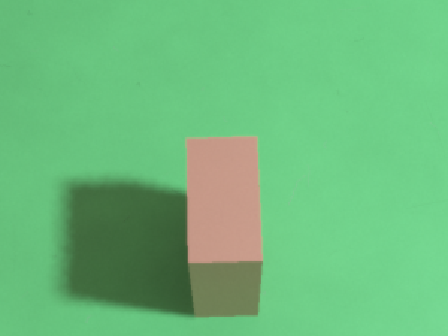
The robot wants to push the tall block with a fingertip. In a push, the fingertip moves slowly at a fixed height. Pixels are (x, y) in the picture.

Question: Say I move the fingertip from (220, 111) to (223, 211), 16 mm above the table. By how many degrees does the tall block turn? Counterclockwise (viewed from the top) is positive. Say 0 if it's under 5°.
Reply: 0
